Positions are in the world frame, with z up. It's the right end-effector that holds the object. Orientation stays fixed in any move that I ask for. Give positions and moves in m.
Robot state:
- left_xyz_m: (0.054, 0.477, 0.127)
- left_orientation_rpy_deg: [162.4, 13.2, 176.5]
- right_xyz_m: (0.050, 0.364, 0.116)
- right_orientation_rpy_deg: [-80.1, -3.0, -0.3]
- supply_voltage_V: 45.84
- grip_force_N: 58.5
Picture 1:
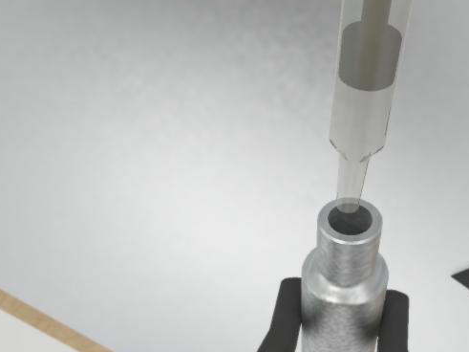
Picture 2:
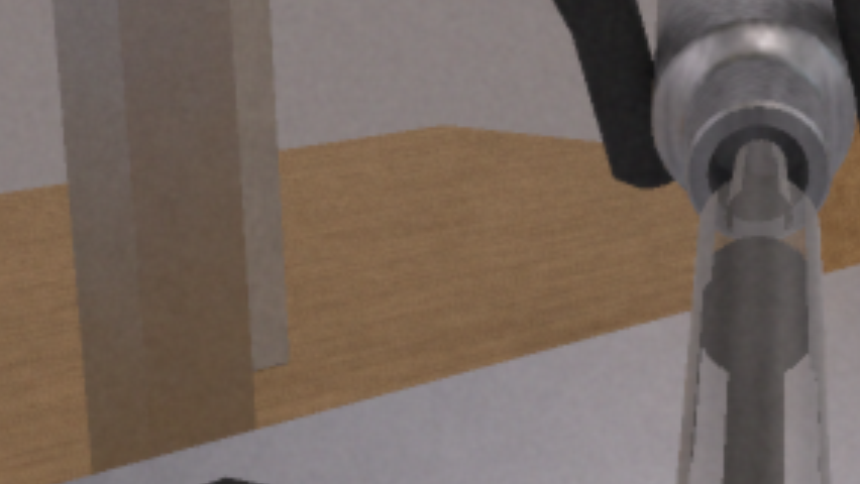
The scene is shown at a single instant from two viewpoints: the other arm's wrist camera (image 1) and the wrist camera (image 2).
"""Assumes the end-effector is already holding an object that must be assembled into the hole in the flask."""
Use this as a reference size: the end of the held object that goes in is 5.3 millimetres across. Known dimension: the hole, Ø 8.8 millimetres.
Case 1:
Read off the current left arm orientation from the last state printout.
[162.4, 13.2, 176.5]

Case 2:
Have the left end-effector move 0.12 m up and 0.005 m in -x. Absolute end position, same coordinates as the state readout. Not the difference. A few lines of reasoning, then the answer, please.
Now at (0.054, 0.477, 0.127)
Move by (-0.005, 0.000, 0.120)
x: 0.054 - 0.005 = 0.049
y: 0.477 + 0.000 = 0.477
z: 0.127 + 0.120 = 0.247
Final answer: (0.049, 0.477, 0.247)
